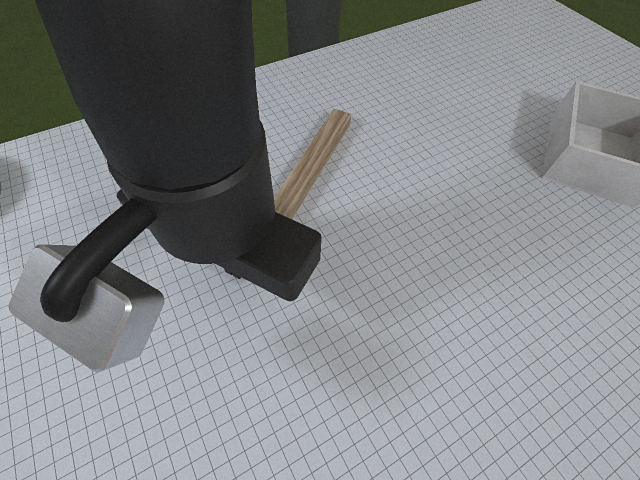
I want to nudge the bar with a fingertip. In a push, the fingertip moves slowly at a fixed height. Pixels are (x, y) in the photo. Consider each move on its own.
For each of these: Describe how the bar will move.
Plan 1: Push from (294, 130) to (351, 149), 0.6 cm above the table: It slides, and turns clockwise by about 25° (seen from above).
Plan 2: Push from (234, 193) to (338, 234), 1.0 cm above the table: It slides, and turns counterclockwise by about 40° (seen from above).
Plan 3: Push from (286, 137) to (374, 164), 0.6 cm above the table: It slides, and turns clockwise by about 40° (seen from above).
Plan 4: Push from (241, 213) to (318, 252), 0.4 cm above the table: It slides, and turns counterclockwise by about 30° (seen from above).
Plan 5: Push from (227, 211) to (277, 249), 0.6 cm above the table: It slides, and turns counterclockwise by about 15° (seen from above).
